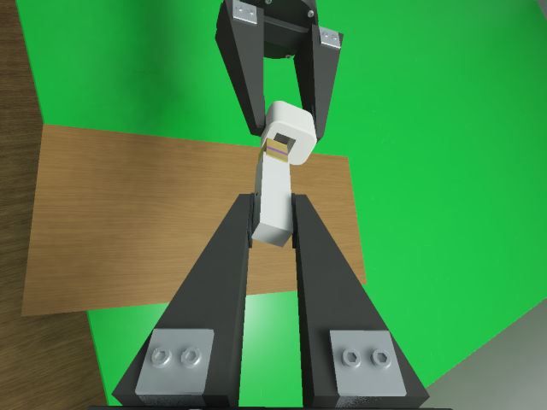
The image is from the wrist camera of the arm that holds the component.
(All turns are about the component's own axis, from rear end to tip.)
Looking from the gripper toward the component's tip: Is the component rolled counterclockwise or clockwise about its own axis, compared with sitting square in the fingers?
clockwise
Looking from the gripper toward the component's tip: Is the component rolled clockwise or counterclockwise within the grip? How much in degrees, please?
23° clockwise
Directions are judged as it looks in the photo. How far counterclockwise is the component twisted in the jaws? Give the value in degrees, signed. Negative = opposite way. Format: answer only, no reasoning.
-23
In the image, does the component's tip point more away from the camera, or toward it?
away
